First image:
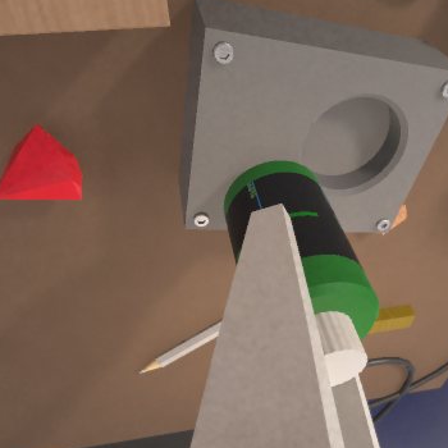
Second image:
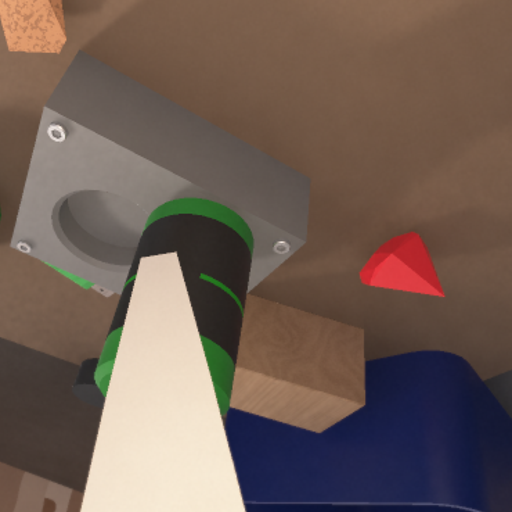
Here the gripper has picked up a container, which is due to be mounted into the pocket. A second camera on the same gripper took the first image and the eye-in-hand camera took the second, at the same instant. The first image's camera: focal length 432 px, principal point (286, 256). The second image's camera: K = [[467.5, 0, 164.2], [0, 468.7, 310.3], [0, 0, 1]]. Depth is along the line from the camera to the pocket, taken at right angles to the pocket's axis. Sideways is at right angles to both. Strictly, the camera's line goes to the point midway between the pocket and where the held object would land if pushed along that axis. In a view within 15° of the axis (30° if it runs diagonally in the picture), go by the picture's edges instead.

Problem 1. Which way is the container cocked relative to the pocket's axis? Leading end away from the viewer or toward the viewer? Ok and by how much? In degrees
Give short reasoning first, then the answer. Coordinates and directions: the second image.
If it were straight, the container would be seen about 47° from end-on
It's seen about 47° from end-on
Its rear end leans 47 - 47 = 0°
So: 0°
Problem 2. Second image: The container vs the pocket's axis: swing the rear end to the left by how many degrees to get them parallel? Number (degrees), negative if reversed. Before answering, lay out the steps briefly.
Leading end at (199, 236)
20 mm back along its center line: (187, 282)
If it were straight, that would be at (187, 283)
The difference has a component of 0.2 px to the left
At about 3.22 px/mm, that's 0.2 / 3.22 = 0.1 mm
Its rear end leans asin(0.1 / 20) = 0° that way
So: 0
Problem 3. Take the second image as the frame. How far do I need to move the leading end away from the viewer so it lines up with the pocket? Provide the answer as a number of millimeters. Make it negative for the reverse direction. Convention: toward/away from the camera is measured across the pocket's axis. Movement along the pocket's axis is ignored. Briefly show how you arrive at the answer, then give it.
The second image: leading end at (199, 236), pocket at (107, 235)
The first image: leading end at (271, 199), pocket at (353, 149)
Let g be the gap along the axis, d the offset away from the second image's camera, and s the offset to the right in the second image
s ≈ 30.3 mm
In the second image it looks -11.2 mm out along the axis: 0.77 g + 0.63 d - 0.07 s = -11.2
In the first image it looks -2.5 mm out along the axis: 0.63 g - 0.62 d - 0.47 s = -2.5
Solving: g = 2.0 mm, d = -16.9 mm
So: 16.9
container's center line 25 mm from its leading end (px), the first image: (288, 246)
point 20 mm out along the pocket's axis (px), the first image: (375, 181)
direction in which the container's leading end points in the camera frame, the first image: [-0.25, -0.70, 0.67]
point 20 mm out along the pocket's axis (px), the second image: (90, 278)
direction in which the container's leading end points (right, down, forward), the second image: [0.22, -0.80, 0.55]
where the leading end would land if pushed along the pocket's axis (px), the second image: (200, 231)
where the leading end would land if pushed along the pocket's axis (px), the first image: (270, 196)
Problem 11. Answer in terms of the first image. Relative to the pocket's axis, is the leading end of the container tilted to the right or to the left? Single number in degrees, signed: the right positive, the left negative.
0
